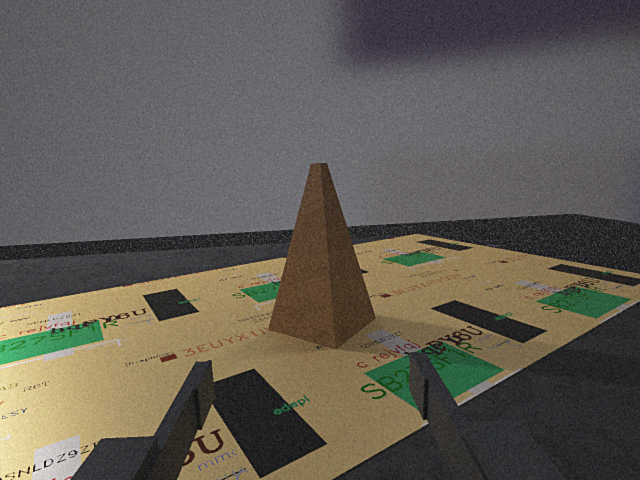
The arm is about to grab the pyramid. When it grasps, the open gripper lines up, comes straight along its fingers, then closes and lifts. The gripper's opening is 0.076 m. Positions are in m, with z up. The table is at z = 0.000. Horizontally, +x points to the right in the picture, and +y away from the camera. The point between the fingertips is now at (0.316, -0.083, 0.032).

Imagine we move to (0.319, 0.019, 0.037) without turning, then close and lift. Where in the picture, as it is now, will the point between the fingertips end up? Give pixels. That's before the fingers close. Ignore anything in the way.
(319, 282)

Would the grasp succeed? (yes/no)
no

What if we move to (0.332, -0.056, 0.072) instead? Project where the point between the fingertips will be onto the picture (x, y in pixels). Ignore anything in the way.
(345, 258)

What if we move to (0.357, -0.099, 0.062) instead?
(430, 315)
